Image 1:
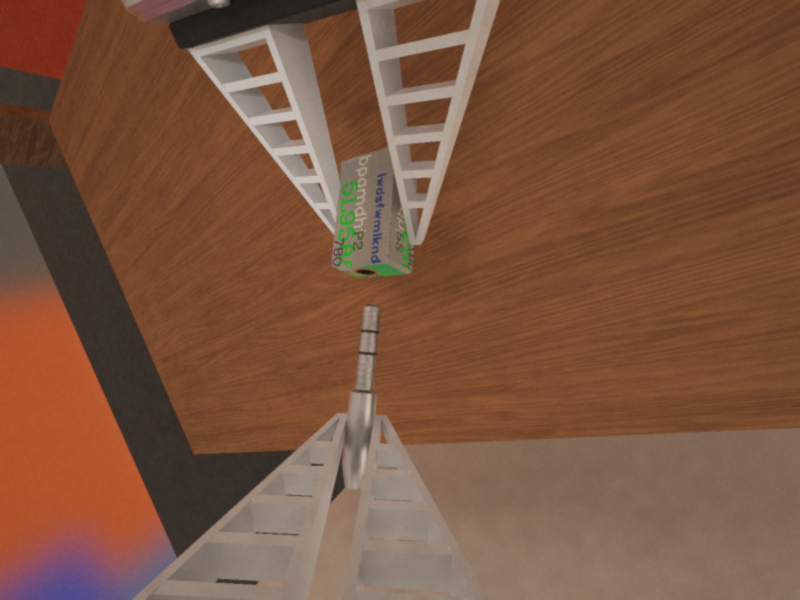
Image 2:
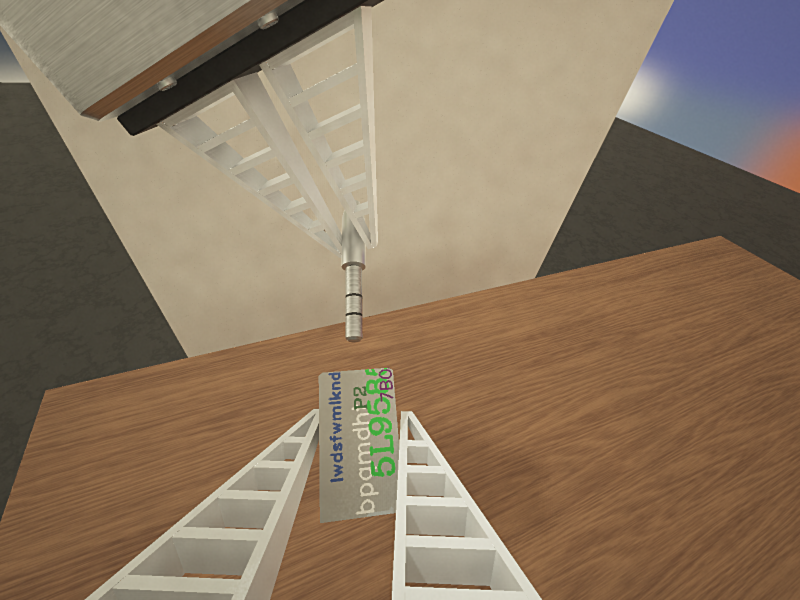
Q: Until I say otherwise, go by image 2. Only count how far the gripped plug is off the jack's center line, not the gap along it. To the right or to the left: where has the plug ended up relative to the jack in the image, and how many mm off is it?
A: To the left, 3.1 mm
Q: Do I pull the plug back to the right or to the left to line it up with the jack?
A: right
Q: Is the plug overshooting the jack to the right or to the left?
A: left
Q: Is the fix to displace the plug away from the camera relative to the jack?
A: No
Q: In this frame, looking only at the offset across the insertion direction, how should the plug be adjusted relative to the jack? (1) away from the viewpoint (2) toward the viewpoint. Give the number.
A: 2
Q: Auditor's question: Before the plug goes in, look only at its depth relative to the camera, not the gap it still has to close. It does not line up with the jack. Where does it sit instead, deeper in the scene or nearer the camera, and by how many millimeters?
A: Deeper in the scene, 1.3 mm
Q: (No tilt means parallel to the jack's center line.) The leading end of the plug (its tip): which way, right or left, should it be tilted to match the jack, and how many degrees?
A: Right, 2°
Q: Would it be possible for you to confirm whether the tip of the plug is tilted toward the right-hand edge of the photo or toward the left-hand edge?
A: It is tilted toward the left-hand edge.
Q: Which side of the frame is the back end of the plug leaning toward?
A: Right
